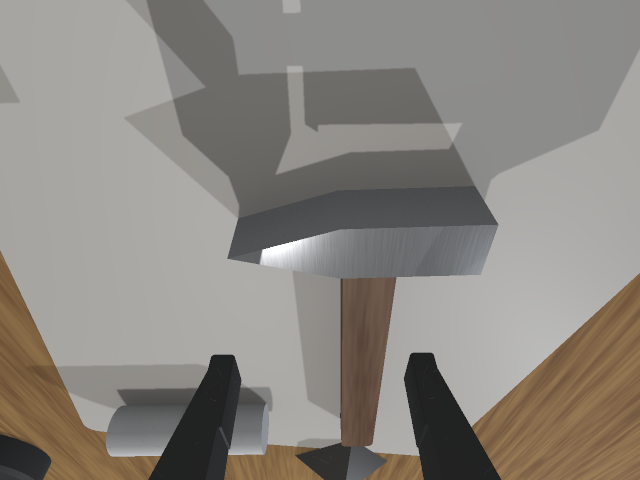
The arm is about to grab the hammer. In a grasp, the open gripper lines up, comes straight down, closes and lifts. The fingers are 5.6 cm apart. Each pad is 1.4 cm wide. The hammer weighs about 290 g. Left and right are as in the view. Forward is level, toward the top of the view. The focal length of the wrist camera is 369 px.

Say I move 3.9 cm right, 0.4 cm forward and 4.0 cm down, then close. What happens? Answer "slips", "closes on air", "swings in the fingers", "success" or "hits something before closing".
hits something before closing
